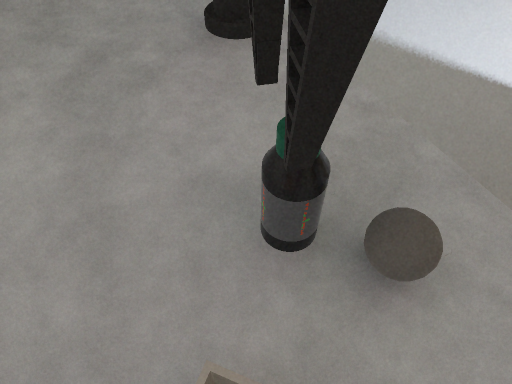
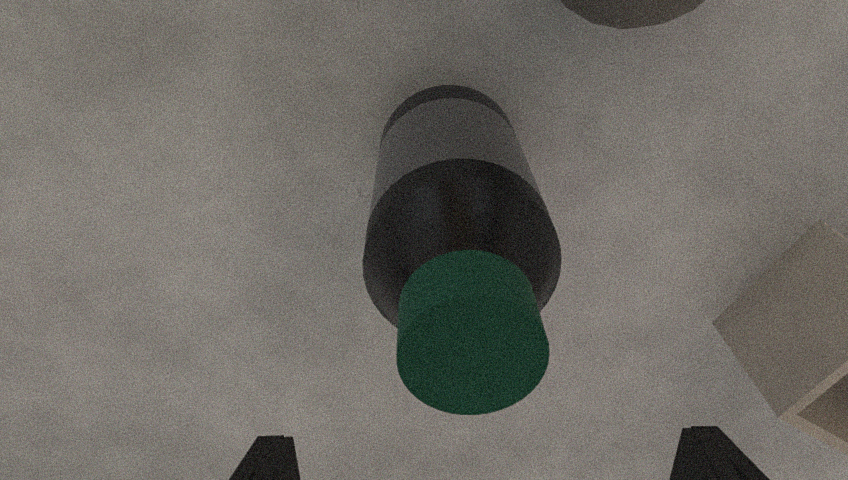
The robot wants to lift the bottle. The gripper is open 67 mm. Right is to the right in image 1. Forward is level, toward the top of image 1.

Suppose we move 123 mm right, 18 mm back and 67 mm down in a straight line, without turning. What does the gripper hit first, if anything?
Nothing
